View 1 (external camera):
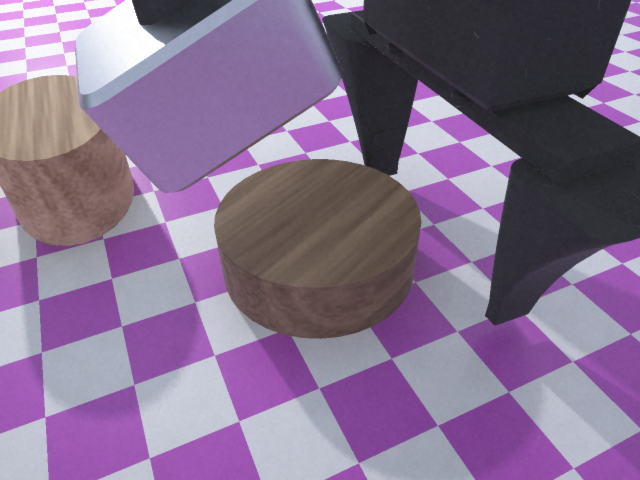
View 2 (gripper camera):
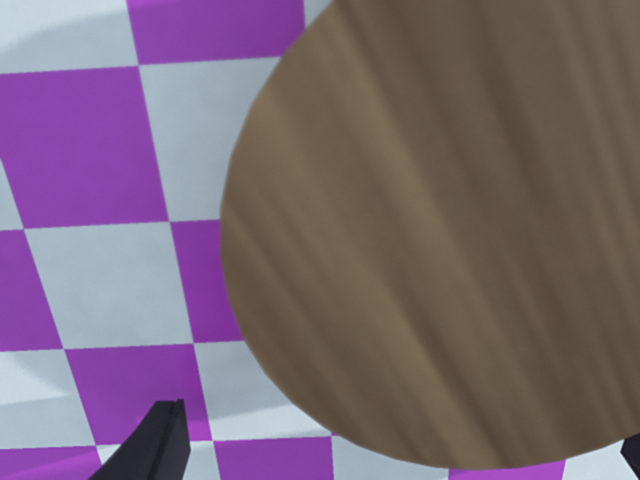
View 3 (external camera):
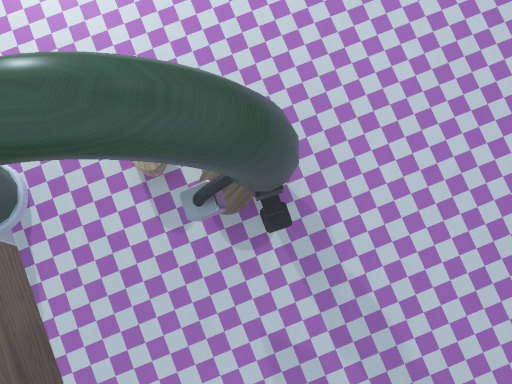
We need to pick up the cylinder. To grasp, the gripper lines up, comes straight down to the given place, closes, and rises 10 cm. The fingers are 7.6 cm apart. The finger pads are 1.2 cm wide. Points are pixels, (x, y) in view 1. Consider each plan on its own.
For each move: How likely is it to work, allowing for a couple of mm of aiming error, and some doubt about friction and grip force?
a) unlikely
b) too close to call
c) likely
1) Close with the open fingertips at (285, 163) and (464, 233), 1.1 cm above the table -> a
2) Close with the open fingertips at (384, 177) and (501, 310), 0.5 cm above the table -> a
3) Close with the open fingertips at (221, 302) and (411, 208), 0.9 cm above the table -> c
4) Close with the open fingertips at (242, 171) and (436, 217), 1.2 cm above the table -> b
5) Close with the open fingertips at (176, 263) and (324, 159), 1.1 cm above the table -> a
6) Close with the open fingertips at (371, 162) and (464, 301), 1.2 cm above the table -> a
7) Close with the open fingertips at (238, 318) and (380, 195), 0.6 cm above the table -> c
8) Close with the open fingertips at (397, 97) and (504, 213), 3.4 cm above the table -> a
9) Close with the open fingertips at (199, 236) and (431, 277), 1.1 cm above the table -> c
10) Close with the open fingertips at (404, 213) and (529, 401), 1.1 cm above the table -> a
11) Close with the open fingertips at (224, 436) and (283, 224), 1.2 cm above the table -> a
